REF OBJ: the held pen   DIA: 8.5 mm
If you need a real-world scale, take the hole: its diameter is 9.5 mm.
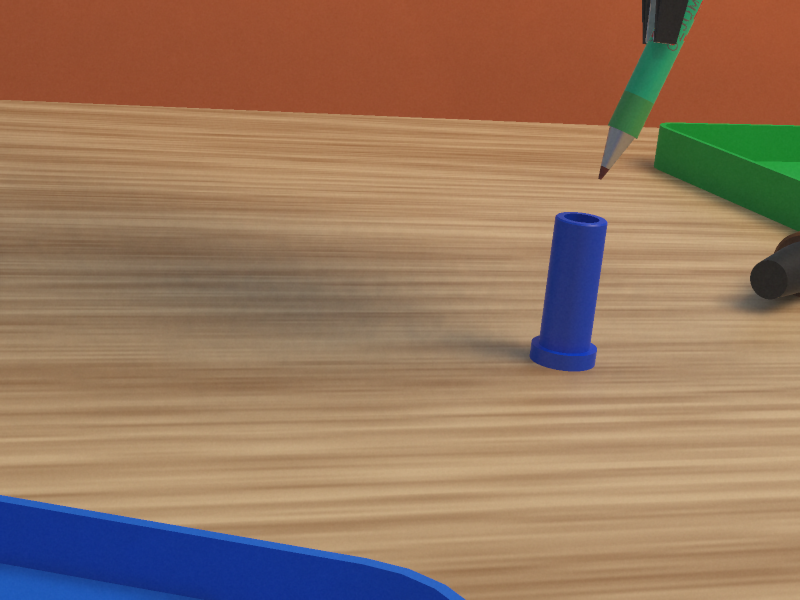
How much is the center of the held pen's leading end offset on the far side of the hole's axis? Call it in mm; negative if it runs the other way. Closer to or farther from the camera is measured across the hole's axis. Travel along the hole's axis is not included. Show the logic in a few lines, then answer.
Leading end at (599, 179), hole at (581, 218)
Gap along the axis ≈ 11.9 mm
Pushed straight in, it lands at (593, 223)
Its miss has a component of 3.4 px toward the camera
Scale that way ≈ 0.86 px/mm
Offset = 3.4 / 0.86 = 4.0 mm
Answer: -4.0
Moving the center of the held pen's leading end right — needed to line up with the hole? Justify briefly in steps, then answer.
Leading end at (599, 179), hole at (581, 218)
Gap along the axis ≈ 11.9 mm
Pushed straight in, it lands at (593, 223)
Its miss has a component of 12.4 px right
Scale that way ≈ 3.79 px/mm
Offset = 12.4 / 3.79 = 3.3 mm
Answer: no
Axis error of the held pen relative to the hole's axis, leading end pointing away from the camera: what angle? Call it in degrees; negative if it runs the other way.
-13
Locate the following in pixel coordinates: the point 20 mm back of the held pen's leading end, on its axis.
(633, 109)
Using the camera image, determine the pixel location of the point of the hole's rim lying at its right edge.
(599, 220)
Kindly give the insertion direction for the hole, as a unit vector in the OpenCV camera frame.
[-0.10, 0.95, 0.29]
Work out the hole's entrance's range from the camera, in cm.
41.2 cm
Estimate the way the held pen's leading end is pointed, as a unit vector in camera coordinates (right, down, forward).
[-0.42, 0.90, 0.11]
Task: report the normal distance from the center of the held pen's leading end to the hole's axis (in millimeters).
5.1 mm
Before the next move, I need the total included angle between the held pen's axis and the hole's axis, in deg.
22°
